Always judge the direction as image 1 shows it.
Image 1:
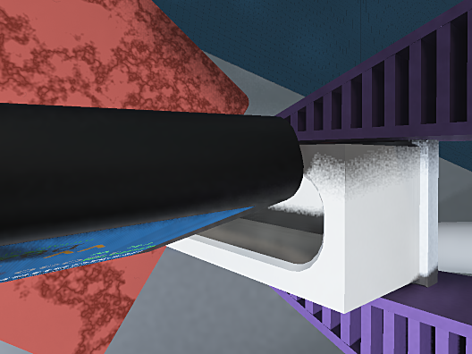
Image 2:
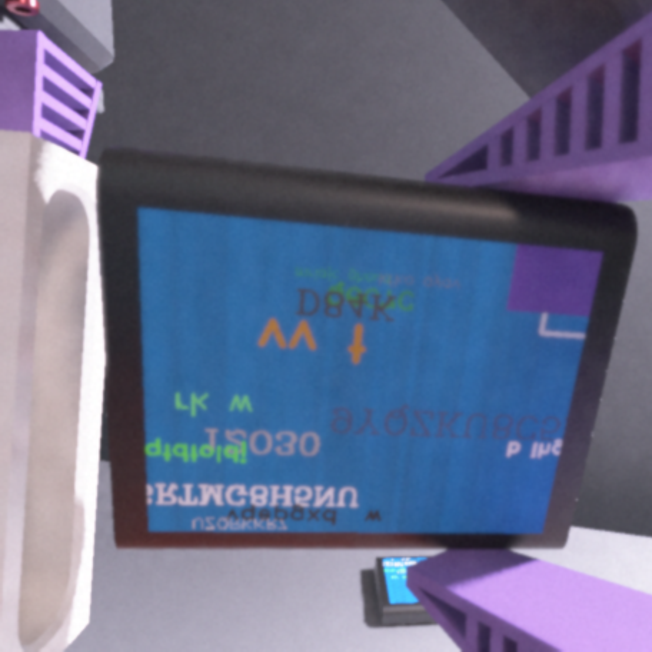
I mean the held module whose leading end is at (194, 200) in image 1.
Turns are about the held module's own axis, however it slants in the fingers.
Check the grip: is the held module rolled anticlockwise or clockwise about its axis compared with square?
Anticlockwise
